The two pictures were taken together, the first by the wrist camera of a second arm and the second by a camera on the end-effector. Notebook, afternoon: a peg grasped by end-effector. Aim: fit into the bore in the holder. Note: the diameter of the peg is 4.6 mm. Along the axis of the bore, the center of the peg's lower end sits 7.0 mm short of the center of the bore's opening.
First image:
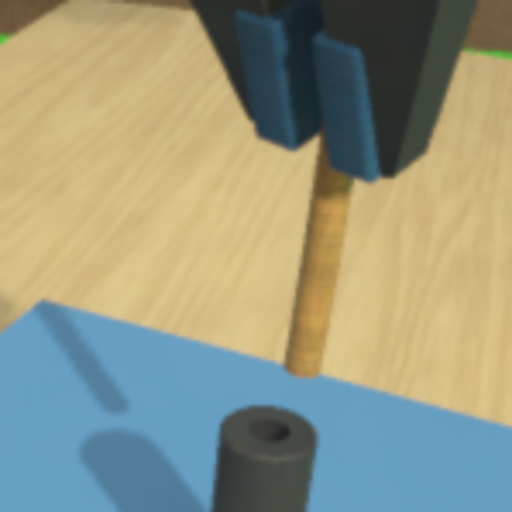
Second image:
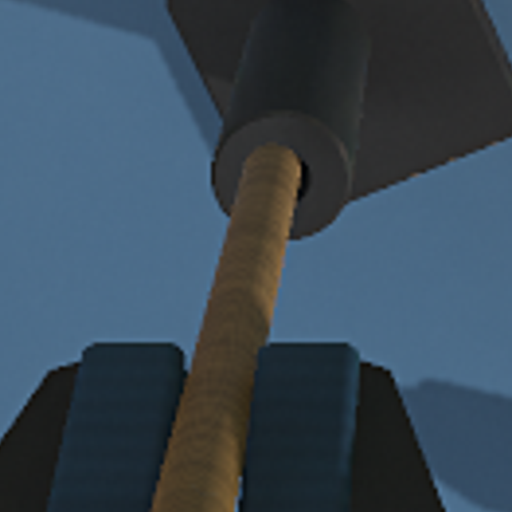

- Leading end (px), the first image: (301, 369)
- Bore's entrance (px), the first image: (269, 430)
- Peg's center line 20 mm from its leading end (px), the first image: (328, 214)
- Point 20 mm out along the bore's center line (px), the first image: (287, 281)
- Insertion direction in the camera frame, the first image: [0.00, 0.86, 0.50]
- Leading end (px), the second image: (272, 171)
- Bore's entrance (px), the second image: (281, 178)
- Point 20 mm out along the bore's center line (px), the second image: (252, 317)
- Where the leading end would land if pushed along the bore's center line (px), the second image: (281, 129)
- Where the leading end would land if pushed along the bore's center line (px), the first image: (295, 418)
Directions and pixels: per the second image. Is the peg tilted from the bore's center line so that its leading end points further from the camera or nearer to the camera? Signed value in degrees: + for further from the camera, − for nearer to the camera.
3
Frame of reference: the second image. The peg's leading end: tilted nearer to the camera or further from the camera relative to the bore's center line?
Further
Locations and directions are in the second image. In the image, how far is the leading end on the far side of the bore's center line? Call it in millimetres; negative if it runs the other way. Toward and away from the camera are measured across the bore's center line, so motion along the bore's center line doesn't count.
-4.4
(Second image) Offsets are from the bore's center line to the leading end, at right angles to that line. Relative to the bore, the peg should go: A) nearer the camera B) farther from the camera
B
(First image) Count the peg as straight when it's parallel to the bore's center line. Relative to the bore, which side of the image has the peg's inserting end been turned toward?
Left
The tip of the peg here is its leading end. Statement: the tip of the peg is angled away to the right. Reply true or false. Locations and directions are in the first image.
false
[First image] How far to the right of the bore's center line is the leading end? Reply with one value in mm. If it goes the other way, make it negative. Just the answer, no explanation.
2.9
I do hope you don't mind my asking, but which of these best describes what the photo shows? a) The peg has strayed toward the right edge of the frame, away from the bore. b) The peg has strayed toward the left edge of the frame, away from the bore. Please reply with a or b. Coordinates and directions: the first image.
a
